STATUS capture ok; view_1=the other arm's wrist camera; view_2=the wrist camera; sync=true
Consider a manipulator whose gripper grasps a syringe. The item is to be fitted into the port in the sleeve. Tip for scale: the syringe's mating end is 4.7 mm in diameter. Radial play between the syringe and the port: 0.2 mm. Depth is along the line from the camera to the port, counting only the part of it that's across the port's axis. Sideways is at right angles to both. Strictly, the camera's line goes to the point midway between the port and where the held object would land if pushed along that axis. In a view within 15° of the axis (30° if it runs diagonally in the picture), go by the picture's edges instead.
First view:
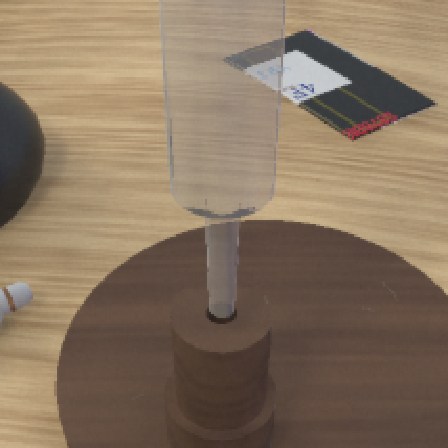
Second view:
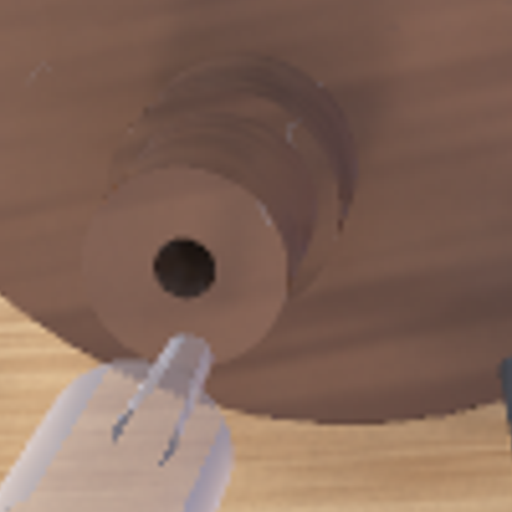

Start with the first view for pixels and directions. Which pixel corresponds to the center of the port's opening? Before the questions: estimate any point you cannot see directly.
(221,313)
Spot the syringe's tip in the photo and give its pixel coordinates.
(222,309)
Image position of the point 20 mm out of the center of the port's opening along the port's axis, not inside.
(221,219)
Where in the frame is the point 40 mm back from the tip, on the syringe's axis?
(222,77)
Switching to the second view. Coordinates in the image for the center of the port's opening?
(184,268)
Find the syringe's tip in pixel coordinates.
(188,356)
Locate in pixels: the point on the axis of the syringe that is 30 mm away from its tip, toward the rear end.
(122,480)
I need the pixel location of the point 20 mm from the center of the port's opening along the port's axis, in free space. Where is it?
(143,337)
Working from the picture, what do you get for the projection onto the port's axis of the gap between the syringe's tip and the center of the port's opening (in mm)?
6.9 mm
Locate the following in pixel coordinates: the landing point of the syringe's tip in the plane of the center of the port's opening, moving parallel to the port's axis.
(200,333)
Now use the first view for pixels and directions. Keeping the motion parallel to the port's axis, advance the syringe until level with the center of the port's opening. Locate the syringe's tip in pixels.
(221,338)
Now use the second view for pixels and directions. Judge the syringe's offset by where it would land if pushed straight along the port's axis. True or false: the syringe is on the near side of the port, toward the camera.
False
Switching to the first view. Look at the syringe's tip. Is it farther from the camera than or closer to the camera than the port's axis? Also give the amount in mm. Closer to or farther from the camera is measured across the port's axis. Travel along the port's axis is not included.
closer, 5.5 mm
